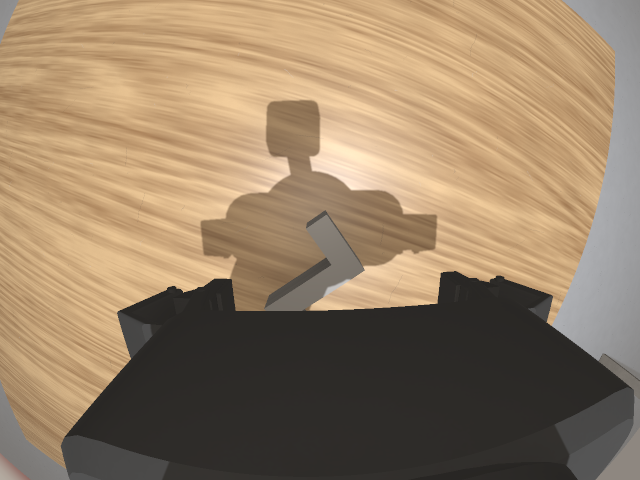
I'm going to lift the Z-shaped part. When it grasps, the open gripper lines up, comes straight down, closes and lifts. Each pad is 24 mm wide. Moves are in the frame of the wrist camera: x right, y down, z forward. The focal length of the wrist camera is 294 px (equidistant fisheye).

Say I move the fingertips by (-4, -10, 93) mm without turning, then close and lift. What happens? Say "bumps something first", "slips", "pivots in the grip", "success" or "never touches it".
success

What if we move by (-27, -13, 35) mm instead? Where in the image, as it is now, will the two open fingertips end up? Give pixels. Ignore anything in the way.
(210, 267) and (377, 264)

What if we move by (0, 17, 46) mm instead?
(255, 311) and (410, 306)

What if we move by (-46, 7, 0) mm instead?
(158, 308) and (351, 310)

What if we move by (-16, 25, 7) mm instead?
(213, 340) and (403, 336)

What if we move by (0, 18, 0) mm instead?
(236, 334) and (436, 326)

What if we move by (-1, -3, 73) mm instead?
(260, 276) and (399, 272)

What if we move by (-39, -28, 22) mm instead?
(184, 245) and (360, 240)
